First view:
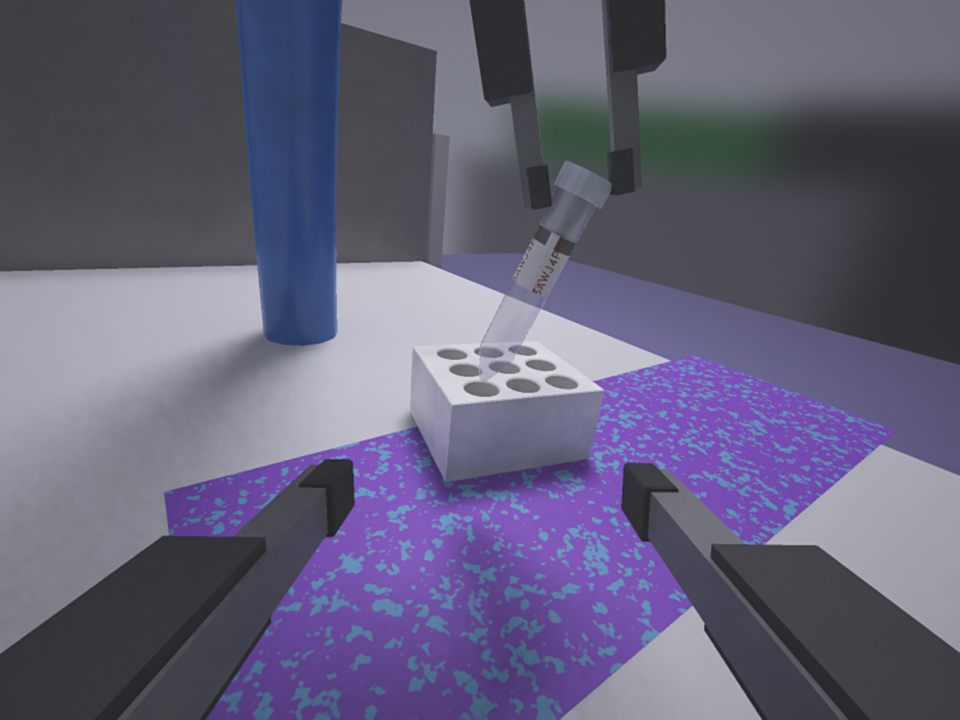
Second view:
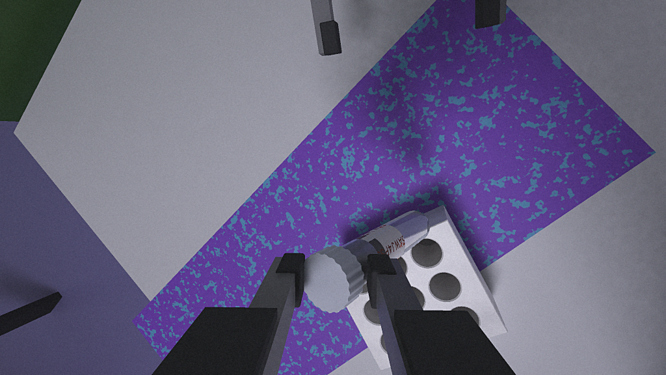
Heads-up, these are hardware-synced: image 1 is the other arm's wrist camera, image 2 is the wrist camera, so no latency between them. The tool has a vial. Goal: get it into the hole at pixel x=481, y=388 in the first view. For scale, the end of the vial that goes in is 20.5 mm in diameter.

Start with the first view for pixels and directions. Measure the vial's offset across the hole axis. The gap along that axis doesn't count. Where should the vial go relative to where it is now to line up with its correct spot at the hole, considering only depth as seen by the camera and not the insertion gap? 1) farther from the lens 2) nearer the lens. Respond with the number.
1
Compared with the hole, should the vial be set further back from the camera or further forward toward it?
Further back
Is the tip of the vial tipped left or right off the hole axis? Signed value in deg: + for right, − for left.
-19
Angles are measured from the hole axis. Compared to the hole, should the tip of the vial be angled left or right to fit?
Right.
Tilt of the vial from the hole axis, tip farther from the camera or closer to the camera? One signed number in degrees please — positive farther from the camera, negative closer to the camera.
1
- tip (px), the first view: (482, 379)
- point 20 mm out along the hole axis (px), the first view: (484, 360)
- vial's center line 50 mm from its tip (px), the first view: (522, 302)
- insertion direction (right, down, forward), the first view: [-0.10, 0.92, 0.38]
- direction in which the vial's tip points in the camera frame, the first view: [-0.42, 0.82, 0.38]
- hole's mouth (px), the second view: (426, 253)
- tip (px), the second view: (424, 219)
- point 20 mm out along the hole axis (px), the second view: (426, 262)
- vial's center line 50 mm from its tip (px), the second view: (394, 238)
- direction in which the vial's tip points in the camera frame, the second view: [0.58, -0.14, 0.80]
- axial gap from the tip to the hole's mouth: 22 mm
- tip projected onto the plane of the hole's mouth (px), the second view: (424, 212)
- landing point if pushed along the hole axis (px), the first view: (479, 412)
